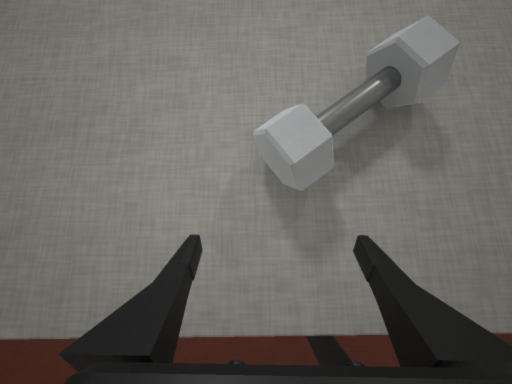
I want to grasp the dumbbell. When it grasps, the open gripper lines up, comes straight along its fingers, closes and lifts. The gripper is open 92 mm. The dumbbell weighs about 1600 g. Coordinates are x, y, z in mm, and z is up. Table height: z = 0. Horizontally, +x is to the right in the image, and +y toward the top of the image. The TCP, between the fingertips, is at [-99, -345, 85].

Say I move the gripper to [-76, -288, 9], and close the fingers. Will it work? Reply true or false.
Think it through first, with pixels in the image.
Open fingertips: [247, 182] and [340, 182]
Their height above the table: 9 mm
Way in: clear.
The fingers overlap it by 23 mm from their tips.
They meet a corner or a slope.
That's too steep for friction to hold.
Answer: false

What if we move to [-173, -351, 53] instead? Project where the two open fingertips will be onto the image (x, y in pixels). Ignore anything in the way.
[113, 249] and [236, 250]

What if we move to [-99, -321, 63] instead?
[211, 207] and [338, 207]

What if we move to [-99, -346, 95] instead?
[197, 243] and [361, 244]

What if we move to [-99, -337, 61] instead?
[211, 231] and [339, 231]

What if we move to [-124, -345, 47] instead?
[182, 242] and [300, 242]

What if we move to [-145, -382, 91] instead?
[111, 311] and [279, 313]

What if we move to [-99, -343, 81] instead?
[202, 238] and [351, 239]
